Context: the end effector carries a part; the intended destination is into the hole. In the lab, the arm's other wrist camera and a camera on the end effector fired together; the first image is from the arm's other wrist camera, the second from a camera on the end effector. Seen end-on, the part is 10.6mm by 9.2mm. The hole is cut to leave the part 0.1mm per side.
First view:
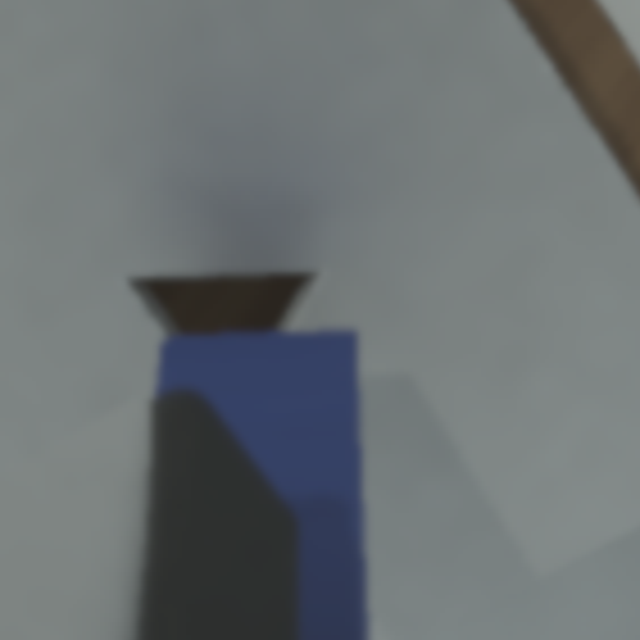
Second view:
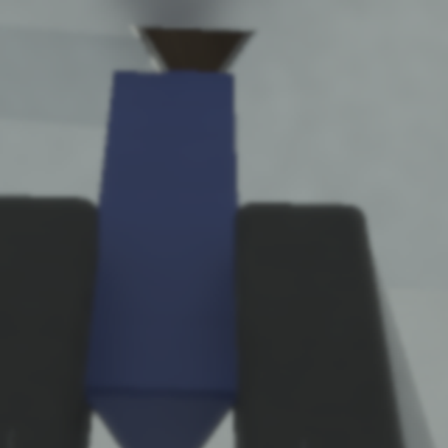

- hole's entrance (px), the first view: (225, 328)
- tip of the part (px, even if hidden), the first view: (262, 379)
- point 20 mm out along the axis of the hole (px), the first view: (212, 537)
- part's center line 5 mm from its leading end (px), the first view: (261, 429)
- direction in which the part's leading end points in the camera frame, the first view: [0.04, -0.27, 0.96]
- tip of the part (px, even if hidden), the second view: (173, 100)
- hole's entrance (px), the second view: (193, 61)
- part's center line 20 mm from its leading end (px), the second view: (167, 240)
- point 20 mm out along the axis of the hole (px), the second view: (191, 190)
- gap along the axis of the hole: 4 mm
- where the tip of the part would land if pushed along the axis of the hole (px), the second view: (174, 74)
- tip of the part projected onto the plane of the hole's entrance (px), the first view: (264, 338)
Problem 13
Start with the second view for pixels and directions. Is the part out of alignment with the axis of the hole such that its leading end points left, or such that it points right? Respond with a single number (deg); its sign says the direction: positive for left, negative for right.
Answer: 0.0
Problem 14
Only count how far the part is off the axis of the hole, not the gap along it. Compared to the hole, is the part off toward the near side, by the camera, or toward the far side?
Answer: Toward the far side, 1 mm.
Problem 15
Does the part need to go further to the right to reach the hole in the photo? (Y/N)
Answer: Y
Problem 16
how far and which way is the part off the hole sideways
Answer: 2 mm left
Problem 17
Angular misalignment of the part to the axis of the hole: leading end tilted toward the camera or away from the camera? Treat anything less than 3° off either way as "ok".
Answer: ok
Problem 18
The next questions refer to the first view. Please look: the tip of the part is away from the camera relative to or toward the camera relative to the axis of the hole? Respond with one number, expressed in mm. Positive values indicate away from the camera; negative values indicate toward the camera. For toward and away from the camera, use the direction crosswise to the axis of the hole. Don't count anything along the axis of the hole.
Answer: +1
